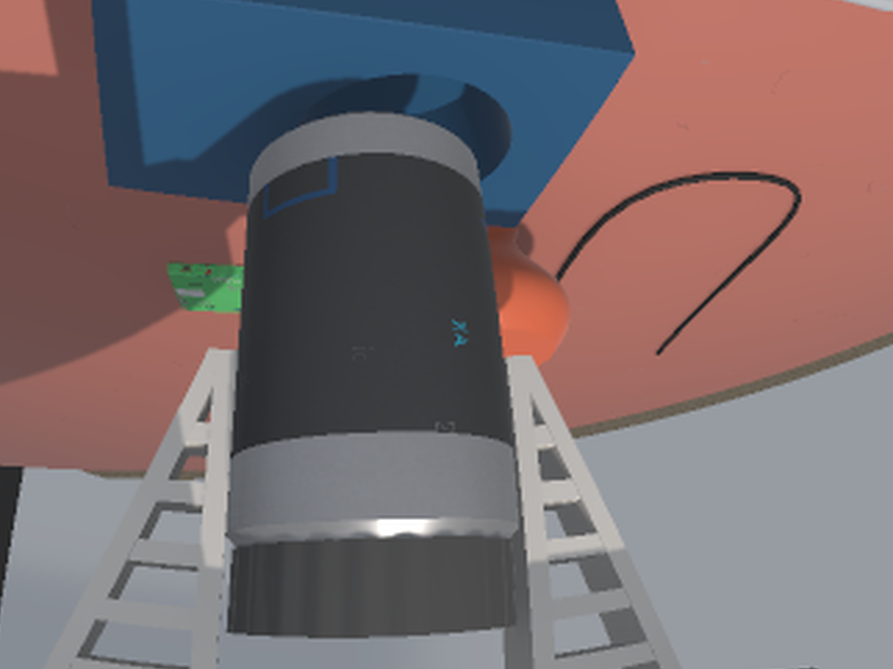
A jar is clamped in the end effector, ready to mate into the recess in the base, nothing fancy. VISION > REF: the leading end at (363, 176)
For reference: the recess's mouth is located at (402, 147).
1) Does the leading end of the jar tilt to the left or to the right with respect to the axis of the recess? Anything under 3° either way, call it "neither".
neither
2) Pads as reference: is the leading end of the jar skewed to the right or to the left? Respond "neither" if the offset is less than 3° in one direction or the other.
neither
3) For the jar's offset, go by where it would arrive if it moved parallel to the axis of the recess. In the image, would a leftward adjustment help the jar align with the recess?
No
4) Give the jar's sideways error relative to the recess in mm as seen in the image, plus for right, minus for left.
-7.2 mm
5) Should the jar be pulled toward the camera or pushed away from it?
pushed
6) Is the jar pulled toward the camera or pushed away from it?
pulled
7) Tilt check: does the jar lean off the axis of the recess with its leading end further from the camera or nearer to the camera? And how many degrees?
Further, 1°
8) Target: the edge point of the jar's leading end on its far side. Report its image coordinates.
(367, 228)
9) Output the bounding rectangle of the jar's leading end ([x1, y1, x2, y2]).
[262, 111, 464, 228]
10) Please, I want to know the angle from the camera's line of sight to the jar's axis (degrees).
55°
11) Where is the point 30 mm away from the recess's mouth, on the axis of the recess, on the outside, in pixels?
(410, 295)
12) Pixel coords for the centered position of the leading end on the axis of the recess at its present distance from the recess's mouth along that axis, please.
(404, 184)
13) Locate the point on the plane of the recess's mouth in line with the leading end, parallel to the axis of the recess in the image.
(363, 139)
